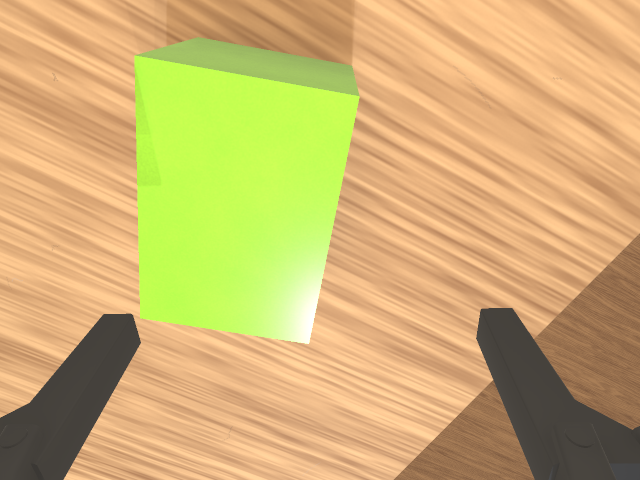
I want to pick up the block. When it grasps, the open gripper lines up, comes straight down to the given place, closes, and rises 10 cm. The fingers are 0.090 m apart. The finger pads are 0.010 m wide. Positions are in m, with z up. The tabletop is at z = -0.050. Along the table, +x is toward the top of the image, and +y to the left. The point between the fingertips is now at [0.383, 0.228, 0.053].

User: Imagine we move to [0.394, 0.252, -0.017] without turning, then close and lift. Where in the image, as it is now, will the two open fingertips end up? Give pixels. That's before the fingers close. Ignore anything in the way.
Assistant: [140, 189] and [370, 183]

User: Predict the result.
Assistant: It's held firmly, and lifts cleanly.
